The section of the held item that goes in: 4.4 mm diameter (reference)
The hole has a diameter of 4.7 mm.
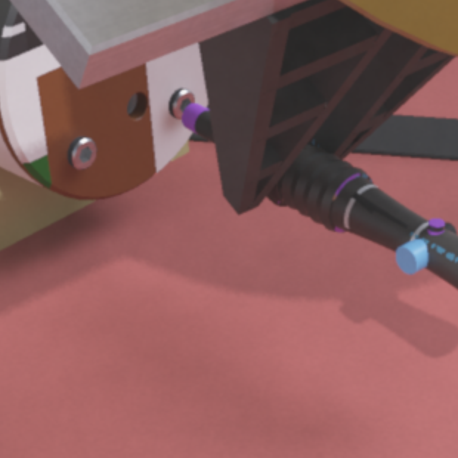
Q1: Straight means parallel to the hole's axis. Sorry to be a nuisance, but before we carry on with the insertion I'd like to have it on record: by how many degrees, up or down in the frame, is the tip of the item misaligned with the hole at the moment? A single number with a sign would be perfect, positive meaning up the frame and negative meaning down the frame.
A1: +5°
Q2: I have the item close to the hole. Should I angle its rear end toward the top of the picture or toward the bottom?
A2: Top
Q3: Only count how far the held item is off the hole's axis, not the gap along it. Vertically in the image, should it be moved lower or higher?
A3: Lower
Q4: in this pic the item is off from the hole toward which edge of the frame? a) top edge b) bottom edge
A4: a
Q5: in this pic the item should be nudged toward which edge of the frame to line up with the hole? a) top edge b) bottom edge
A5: b
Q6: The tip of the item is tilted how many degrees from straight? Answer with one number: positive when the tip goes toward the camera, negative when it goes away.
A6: -2°
